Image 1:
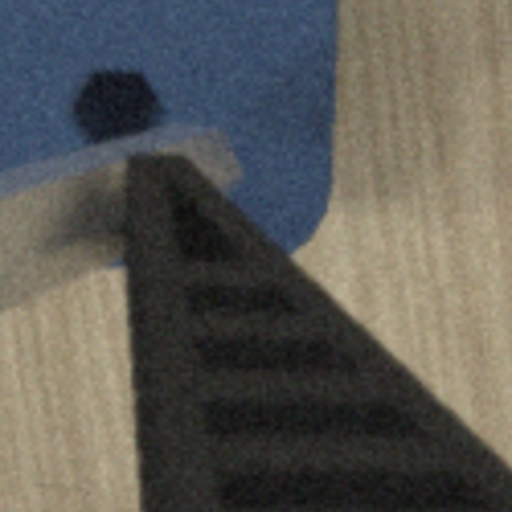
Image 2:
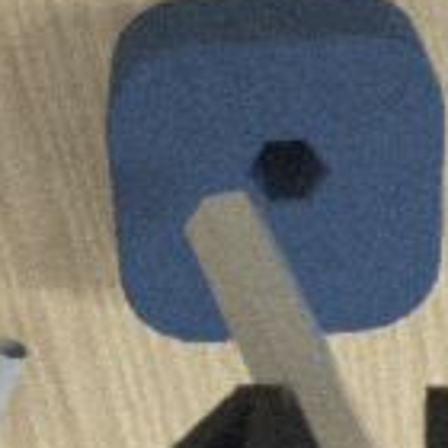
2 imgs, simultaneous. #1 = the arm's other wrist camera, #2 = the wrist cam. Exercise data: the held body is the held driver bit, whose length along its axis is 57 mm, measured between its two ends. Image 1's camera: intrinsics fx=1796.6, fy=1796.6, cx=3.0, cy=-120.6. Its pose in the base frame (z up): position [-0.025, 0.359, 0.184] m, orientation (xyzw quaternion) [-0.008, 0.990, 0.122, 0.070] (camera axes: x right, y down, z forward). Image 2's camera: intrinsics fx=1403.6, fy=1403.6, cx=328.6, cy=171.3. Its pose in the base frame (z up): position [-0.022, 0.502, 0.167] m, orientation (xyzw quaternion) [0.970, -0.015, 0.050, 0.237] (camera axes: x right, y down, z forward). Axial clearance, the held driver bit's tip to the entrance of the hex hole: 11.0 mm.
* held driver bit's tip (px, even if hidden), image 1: (197,167)
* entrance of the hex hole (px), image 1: (118,112)
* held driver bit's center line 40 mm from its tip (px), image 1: (31,228)
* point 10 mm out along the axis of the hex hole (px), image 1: (109,151)
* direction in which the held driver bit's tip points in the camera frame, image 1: [0.40, 0.04, 0.92]
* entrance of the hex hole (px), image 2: (286,172)
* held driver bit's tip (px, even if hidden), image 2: (221,216)
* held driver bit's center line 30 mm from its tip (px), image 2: (317,418)
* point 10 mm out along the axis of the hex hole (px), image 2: (293,213)
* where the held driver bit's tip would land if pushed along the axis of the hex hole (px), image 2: (218,171)
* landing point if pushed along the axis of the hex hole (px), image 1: (201,123)

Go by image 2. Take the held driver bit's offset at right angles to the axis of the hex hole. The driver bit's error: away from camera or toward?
Toward the camera.

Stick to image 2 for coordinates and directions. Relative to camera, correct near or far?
Far

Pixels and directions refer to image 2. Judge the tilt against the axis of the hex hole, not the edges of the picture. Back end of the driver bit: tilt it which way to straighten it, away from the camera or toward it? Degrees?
Toward the camera, 17°

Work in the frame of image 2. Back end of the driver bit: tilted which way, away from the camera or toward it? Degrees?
Away from the camera, 17°

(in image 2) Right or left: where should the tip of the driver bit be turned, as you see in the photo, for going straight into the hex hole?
right

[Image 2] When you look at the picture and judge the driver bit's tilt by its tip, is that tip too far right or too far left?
The tip is too far left.

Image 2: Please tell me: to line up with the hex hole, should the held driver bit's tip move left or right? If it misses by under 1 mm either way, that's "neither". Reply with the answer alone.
right

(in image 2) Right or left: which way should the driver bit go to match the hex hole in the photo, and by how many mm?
Right, 8.1 mm
